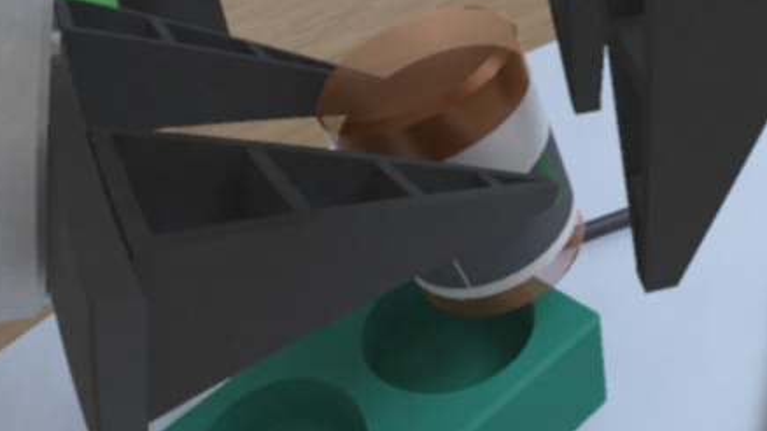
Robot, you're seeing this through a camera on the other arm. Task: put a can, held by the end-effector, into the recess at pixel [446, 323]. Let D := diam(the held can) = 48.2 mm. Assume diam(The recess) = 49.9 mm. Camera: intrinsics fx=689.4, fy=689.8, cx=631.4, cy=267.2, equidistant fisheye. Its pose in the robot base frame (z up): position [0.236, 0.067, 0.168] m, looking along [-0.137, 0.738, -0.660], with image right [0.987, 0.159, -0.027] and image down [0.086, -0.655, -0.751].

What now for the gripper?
Tilt the can's back end 12 degrees to the right and 4 degrees away from the viewer, pivoting on its leading end. Move the can 20 mm to the left and 10 mm toward the viewer. Then push it straight in.
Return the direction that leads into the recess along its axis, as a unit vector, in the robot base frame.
[0.00, 0.00, -1.00]
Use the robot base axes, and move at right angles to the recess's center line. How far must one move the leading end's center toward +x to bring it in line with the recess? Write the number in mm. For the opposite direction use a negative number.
-13
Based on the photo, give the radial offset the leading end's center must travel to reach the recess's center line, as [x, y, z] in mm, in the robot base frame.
[-12.7, -17.6, 0.0]
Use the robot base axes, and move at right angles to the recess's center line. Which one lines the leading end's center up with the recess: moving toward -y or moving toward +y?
-y
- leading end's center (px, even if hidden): (501, 249)
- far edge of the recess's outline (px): (435, 267)
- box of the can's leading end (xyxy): [427, 193, 578, 314]
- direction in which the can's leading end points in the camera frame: [0.20, 0.64, 0.74]
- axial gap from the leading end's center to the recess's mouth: 13 mm
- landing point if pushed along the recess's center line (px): (507, 284)
